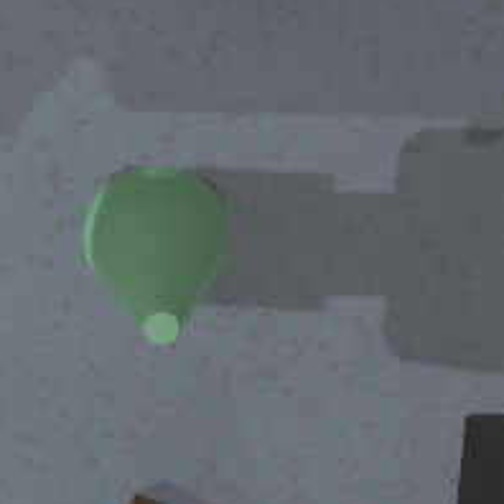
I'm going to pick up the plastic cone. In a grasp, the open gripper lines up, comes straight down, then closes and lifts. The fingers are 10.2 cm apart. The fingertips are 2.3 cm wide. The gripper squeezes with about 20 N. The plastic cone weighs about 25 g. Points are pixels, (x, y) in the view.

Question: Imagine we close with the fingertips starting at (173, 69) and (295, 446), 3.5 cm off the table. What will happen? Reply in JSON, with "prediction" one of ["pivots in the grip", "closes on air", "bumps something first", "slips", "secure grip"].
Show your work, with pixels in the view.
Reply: Way in: clear.
The fingers overlap it by 0.4 cm from their tips.
They meet a corner or a slope.
That's too steep for friction to hold.
Answer: {"prediction": "slips"}
